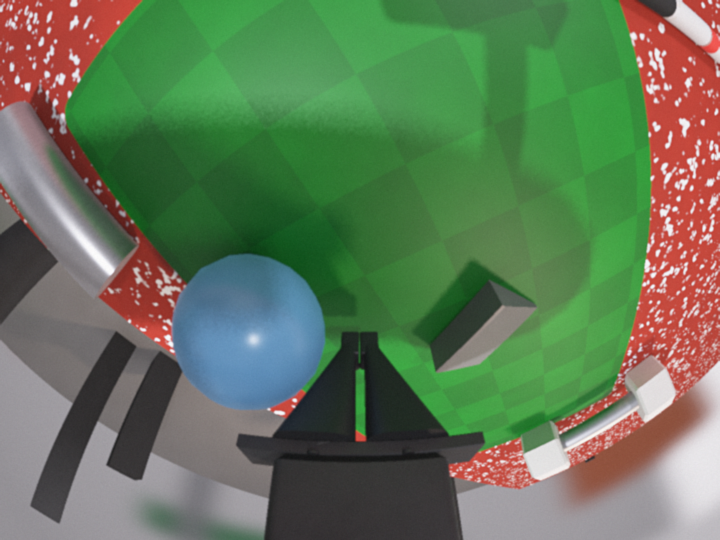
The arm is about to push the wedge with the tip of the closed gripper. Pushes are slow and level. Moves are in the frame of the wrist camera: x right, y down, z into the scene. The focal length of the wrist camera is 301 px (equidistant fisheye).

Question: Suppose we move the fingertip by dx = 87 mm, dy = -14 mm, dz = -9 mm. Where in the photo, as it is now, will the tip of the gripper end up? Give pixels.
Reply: (524, 311)

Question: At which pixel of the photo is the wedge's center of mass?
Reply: (481, 332)

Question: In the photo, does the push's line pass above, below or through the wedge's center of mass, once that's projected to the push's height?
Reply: Above it

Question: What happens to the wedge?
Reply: It slides, and turns clockwise by about 40° (seen from above).

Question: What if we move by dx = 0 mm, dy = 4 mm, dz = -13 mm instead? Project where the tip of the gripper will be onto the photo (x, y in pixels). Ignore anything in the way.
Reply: (359, 355)

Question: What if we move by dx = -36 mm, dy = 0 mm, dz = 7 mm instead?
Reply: (293, 336)
